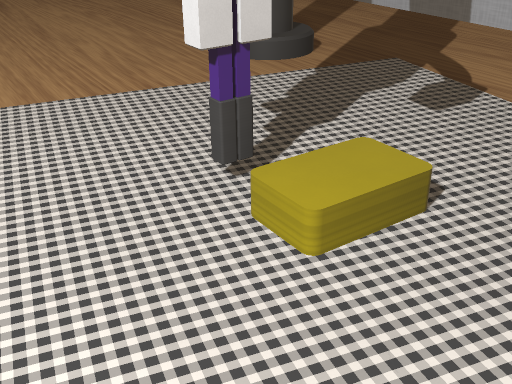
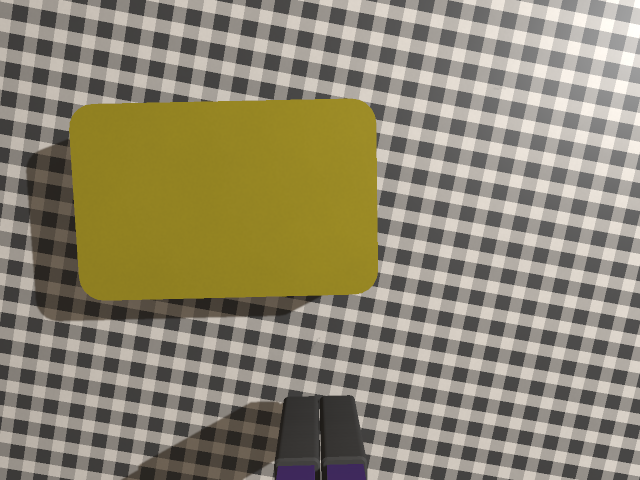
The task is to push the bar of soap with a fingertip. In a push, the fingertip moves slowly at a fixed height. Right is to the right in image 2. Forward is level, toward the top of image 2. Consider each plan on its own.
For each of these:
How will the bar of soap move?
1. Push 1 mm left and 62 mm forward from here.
It slides, and turns counterclockwise by about 30° (seen from above).
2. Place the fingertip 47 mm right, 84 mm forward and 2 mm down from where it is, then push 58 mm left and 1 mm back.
It slides, and turns counterclockwise by about 20° (seen from above).
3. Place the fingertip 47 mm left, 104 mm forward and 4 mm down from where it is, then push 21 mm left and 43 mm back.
It slides, and turns counterclockwise by about 30° (seen from above).
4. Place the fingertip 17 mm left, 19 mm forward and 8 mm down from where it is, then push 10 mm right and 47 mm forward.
It slides, and turns counterclockwise by about 25° (seen from above).
